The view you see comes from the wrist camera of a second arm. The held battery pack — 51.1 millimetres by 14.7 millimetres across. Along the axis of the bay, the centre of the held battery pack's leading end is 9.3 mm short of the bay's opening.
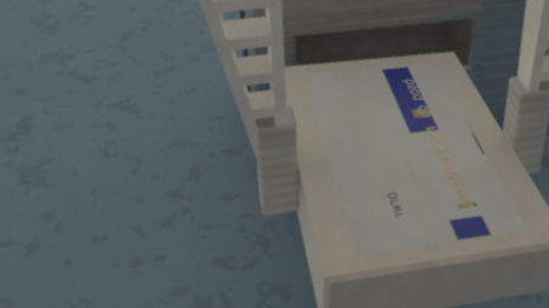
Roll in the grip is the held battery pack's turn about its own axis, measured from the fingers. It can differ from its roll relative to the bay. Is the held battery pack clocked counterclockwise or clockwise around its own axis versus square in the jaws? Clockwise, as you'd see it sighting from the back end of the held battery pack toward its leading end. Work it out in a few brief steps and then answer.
Across its leading end, its midline runs from (278,87) to (446,71)
Square in the fingers, that would run from (278,90) to (447,69)
So it's rolled about 2° clockwise
Answer: Clockwise
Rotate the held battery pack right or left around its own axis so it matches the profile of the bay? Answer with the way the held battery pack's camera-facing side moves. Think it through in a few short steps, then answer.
Across its leading end, its midline runs from (278,87) to (446,71)
Matched to the bay, that would run from (278,90) to (447,69)
So it's rolled about 2° right
Answer: Left
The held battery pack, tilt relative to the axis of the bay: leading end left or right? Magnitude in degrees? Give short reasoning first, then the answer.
Leading end at (364,79)
50 mm back along its center line: (414,203)
If it were straight, that would be at (410,205)
The difference has a component of 5.0 px right
At about 4.38 px/mm, that's 5.0 / 4.38 = 1.1 mm
Its back end leans asin(1.1 / 50) = 1° that way, so its leading end points left
Answer: Left, 1°
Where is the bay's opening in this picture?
(386,53)
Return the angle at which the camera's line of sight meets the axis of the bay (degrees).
36°
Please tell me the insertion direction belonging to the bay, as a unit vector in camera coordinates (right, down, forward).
[-0.22, -0.49, 0.84]
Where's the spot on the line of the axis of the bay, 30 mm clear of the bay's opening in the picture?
(413,116)
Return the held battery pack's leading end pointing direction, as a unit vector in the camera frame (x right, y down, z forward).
[-0.24, -0.48, 0.84]
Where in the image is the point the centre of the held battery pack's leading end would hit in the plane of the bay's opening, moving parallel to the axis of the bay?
(358,61)
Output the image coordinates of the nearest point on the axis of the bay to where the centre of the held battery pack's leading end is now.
(393,71)
